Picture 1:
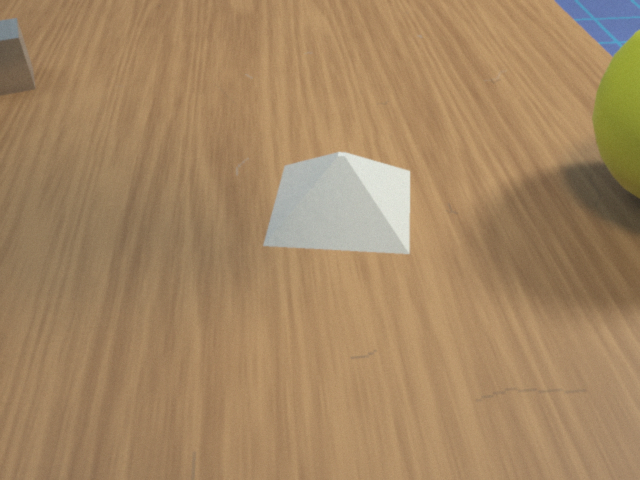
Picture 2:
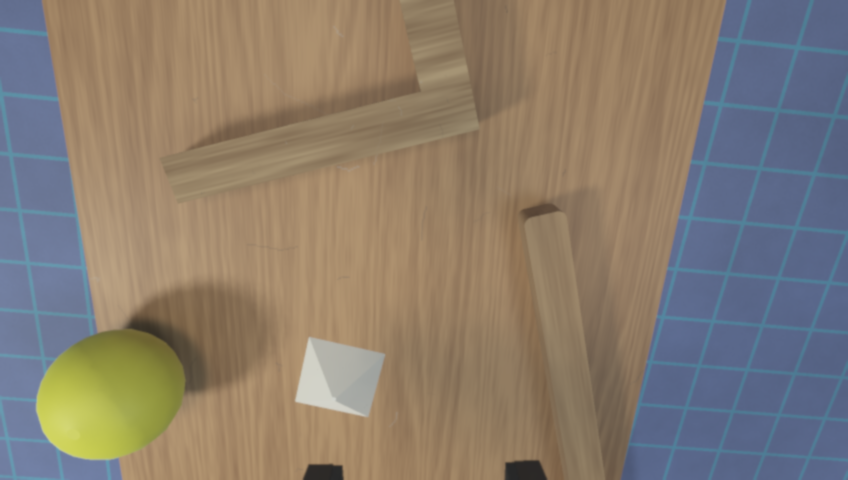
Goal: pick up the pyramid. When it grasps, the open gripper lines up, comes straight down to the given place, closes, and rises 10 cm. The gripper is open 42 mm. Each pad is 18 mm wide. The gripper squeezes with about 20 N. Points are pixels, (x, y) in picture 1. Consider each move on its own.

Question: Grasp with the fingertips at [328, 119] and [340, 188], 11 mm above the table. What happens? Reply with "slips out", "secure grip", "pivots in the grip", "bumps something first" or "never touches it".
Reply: bumps something first

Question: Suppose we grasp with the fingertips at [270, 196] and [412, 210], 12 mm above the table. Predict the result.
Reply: It slips out of the fingers as they lift.
